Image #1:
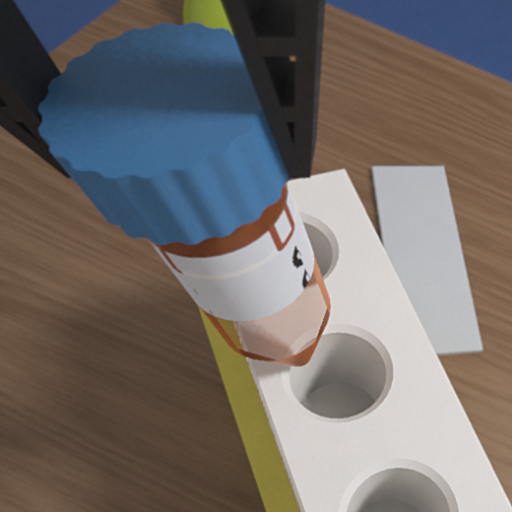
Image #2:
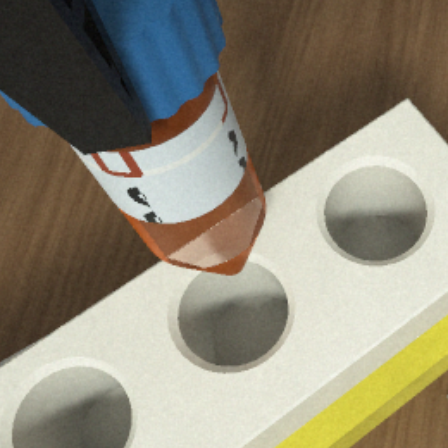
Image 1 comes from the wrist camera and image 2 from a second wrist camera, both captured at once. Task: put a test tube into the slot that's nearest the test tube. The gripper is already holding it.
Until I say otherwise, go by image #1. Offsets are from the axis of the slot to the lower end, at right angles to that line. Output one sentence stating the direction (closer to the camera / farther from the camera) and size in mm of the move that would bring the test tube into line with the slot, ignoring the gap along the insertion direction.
Move it 4 mm closer to the camera.
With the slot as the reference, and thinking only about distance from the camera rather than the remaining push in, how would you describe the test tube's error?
Further from the camera than the target
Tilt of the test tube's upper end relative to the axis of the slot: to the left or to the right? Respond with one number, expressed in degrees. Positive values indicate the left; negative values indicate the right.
+9.7
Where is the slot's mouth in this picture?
(338, 371)
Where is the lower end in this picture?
(299, 356)
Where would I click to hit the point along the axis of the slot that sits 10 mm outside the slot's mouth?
(337, 355)
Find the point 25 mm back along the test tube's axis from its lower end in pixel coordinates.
(274, 310)
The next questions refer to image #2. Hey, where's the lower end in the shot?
(231, 263)
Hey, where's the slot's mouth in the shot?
(231, 310)
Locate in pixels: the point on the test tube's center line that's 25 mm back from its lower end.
(203, 211)
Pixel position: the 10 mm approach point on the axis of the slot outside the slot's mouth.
(222, 300)
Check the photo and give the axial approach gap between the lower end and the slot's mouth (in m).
0.003
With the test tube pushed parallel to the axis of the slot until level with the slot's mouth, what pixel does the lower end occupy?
(234, 267)
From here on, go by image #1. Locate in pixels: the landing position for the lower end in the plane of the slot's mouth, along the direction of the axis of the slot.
(300, 361)
